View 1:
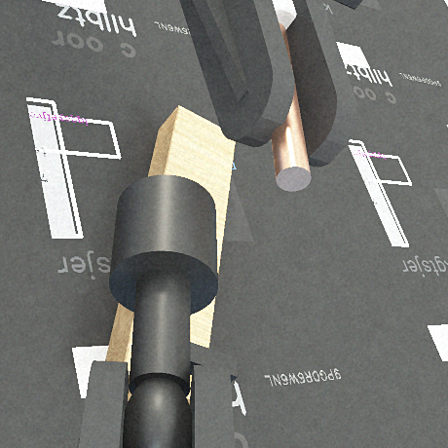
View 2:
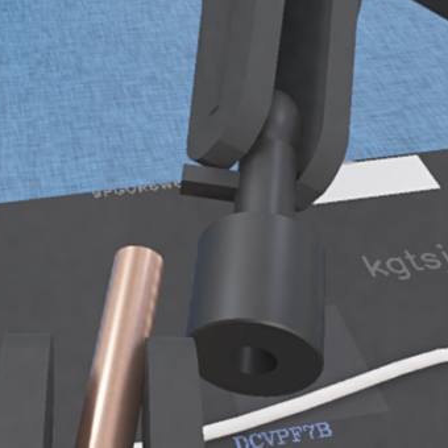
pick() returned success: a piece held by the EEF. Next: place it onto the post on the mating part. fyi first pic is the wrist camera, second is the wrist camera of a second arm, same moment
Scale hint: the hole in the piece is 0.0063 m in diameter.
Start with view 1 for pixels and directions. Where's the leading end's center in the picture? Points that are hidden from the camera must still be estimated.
(166, 209)

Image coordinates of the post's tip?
(293, 179)

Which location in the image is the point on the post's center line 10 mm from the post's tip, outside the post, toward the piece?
(299, 222)

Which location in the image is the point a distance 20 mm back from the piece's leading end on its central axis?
(162, 299)

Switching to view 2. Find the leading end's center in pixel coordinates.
(252, 360)

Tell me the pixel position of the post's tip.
(139, 262)

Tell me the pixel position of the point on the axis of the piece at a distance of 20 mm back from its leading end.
(261, 238)

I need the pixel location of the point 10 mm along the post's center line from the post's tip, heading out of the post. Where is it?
(151, 197)

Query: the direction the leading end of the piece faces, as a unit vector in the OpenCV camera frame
[-0.18, 0.68, -0.71]

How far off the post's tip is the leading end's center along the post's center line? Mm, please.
0.2 mm

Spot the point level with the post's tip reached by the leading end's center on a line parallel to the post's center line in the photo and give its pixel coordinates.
(252, 362)

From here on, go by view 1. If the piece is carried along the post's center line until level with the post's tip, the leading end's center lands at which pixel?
(166, 208)

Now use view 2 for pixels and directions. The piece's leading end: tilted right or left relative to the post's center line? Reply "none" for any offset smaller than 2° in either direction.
none

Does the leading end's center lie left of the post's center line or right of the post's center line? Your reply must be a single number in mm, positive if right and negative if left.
15.1

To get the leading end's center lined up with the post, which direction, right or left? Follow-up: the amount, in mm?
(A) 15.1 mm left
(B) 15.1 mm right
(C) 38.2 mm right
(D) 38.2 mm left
A

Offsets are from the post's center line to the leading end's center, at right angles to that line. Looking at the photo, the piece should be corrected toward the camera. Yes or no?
Yes

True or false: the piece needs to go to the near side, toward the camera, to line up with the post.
True

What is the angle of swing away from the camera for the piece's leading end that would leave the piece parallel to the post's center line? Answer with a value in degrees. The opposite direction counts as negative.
0

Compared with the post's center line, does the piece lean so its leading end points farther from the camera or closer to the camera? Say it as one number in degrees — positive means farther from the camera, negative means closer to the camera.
0
